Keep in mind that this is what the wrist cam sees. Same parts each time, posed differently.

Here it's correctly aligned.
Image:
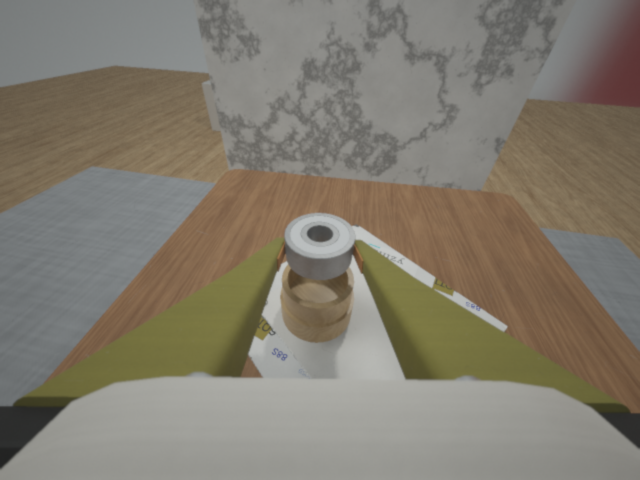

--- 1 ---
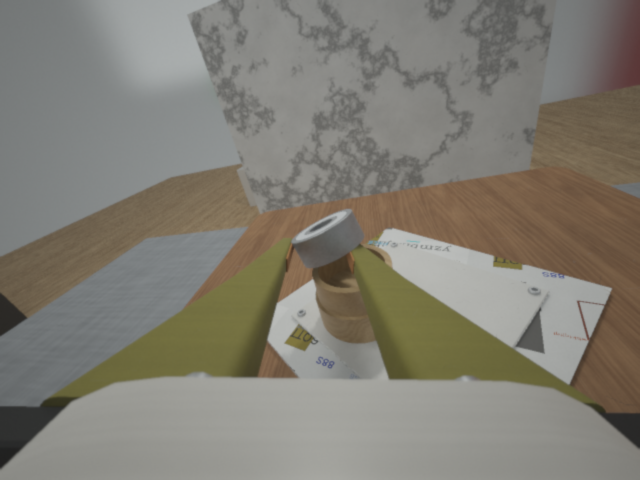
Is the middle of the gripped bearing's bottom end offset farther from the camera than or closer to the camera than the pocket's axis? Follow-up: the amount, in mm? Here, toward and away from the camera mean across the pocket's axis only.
Farther, 5.3 mm
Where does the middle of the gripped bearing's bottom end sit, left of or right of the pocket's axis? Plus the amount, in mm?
Left, 7.3 mm
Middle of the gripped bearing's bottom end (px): (333, 249)
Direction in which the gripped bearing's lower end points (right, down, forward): [0.47, 0.85, 0.22]
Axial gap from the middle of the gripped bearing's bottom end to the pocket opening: 9.4 mm
